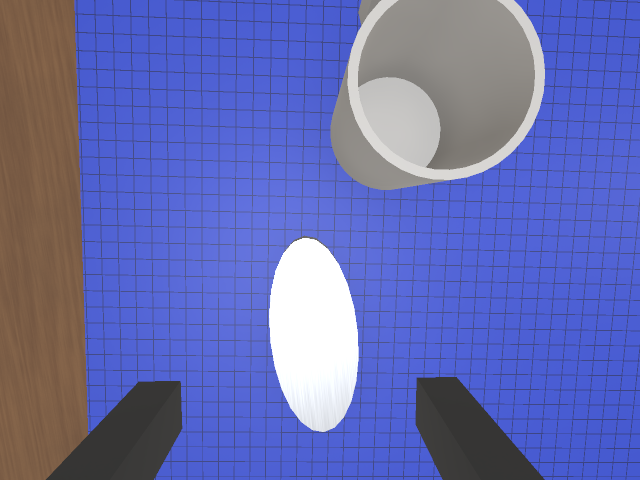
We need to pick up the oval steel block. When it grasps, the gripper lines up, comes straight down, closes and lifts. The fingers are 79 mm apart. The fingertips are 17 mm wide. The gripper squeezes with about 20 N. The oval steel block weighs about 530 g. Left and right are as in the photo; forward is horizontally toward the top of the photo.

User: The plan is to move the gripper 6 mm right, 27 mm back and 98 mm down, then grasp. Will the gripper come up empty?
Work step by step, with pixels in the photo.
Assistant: Open fingertips: (247, 360) and (378, 359)
Their height above the table: 9 mm
Way in: clear.
The fingers overlap it by 6 mm from their tips.
Width at the pads: 50 mm
Once gripped, the pads press on it about 5° from head-on.
Weight: about 530 g
Center of mass: (314, 333), 16 mm horizontally from the middle of where it's gripped
The pads can hold that.
Answer: No.

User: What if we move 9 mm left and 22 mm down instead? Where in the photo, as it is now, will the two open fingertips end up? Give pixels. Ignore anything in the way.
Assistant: (177, 374) and (376, 371)

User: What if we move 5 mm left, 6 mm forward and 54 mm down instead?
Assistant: (208, 332) and (373, 330)

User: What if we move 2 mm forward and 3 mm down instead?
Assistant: (185, 393) and (412, 390)

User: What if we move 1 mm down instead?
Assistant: (184, 400) and (413, 396)
